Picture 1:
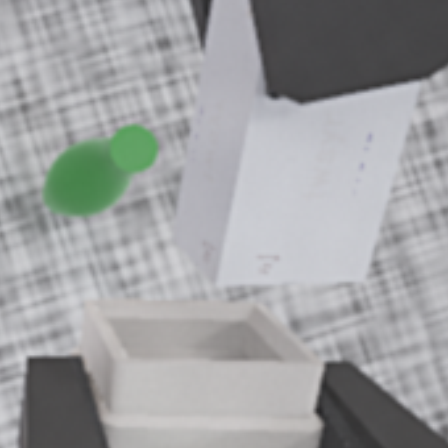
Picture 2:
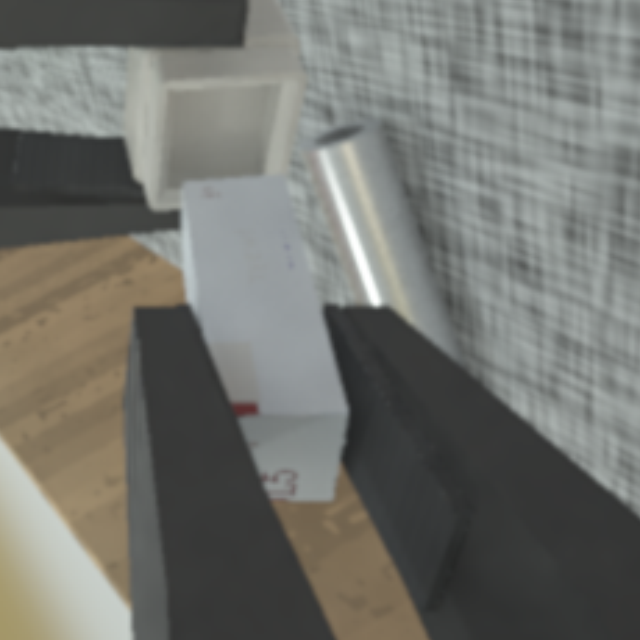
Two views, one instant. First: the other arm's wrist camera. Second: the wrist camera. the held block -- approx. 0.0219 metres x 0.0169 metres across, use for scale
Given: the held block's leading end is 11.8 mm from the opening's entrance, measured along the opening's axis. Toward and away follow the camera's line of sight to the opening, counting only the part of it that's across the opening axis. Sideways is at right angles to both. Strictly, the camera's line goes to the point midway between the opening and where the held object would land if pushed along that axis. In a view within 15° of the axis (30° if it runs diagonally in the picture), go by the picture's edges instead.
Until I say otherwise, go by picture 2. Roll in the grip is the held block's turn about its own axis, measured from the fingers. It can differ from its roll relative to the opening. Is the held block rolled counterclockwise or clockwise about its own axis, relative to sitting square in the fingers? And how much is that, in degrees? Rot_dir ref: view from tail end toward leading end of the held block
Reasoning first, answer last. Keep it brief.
Across its leading end, its midline runs from (182, 226) to (280, 220)
Square in the fingers, that would run from (183, 220) to (279, 226)
So it's rolled about 10° counterclockwise
Answer: counterclockwise, 10°
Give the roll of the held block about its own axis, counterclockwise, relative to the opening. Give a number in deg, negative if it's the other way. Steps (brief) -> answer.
Across its leading end, its midline runs from (182, 226) to (280, 220)
Matched to the opening, that would run from (182, 223) to (280, 223)
So it's rolled about 6° counterclockwise
Answer: +6
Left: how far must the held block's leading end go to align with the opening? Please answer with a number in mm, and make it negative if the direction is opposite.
-3.2
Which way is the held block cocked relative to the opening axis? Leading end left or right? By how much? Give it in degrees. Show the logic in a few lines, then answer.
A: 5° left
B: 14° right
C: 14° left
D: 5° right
Leading end at (231, 223)
30 mm back along its center line: (256, 354)
If it were straight, that would be at (274, 354)
The difference has a component of 17.8 px left
At about 6.71 px/mm, that's 17.8 / 6.71 = 2.7 mm
Its tail end leans asin(2.7 / 30) = 5° that way, so its leading end points right
Answer: D
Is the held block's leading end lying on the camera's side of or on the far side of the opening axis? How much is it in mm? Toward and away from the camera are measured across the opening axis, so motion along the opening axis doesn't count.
far side, 8.0 mm
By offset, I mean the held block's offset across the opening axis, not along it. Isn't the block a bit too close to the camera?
No
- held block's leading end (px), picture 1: (262, 260)
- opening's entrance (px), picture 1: (194, 329)
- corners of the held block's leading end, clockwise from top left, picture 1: (171, 239), (304, 237), (364, 282), (215, 286)
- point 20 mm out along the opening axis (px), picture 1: (213, 206)
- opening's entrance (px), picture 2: (223, 145)
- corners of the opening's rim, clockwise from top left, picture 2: (178, 96), (285, 89), (265, 190), (167, 196)
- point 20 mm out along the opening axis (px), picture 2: (250, 219)
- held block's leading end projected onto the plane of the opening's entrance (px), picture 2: (216, 181)
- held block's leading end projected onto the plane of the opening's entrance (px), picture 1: (250, 331)
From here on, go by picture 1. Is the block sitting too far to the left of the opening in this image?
No
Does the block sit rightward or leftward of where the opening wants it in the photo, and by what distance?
Rightward, 8.1 mm
